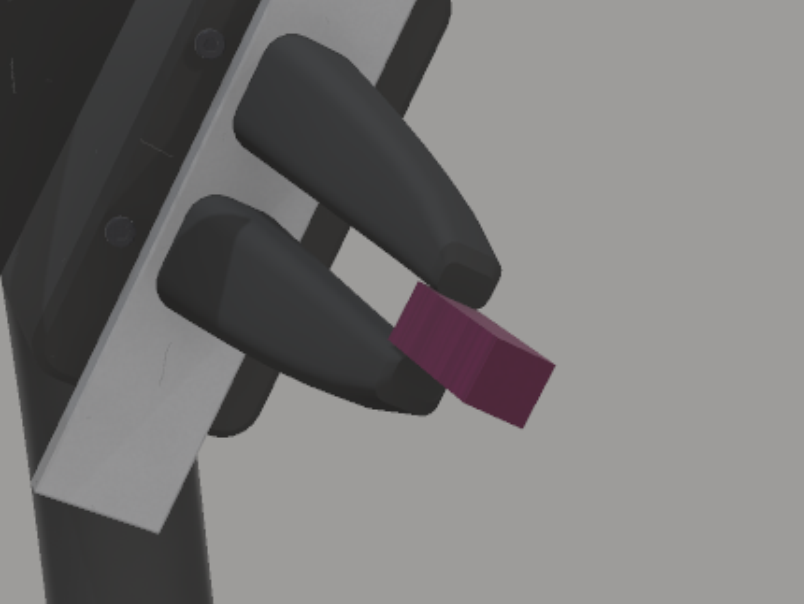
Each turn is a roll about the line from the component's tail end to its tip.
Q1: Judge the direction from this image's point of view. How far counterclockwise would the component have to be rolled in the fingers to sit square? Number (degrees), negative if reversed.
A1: 2
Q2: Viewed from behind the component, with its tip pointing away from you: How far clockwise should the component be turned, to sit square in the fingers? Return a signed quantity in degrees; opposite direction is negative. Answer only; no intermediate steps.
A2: 2
